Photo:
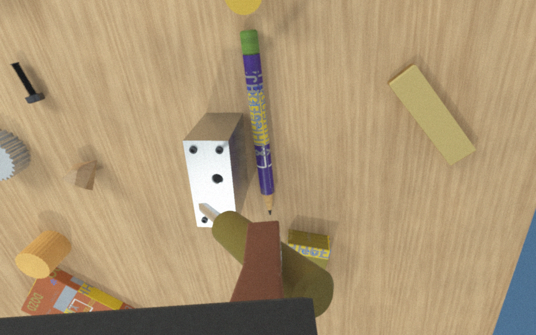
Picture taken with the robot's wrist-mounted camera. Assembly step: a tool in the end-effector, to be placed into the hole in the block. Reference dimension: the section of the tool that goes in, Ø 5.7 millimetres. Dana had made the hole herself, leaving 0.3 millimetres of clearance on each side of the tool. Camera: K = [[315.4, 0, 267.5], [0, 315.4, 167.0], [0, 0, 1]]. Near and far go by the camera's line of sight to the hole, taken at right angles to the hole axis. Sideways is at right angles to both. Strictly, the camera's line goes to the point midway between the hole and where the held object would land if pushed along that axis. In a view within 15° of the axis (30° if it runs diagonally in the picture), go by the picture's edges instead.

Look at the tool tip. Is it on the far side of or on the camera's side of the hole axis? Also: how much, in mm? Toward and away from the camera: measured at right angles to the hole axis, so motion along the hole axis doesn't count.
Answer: far side, 2.9 mm

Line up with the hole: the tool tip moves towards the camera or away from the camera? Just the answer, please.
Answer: towards

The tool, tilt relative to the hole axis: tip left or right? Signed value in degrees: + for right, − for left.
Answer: -23

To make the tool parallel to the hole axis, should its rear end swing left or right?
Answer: left

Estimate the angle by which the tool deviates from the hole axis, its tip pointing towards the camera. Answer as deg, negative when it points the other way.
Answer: -33

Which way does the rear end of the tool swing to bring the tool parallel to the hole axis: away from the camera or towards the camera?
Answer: away

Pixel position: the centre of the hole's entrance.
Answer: [217, 179]

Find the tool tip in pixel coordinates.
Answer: [199, 203]

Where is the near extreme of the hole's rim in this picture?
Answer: [219, 175]

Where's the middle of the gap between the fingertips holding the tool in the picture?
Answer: [267, 256]

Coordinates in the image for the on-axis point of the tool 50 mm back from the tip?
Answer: [238, 235]

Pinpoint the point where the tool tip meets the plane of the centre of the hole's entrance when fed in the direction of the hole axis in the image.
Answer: [210, 180]

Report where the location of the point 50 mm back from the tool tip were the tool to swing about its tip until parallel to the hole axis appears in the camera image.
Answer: [162, 277]

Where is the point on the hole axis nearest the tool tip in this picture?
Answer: [206, 202]
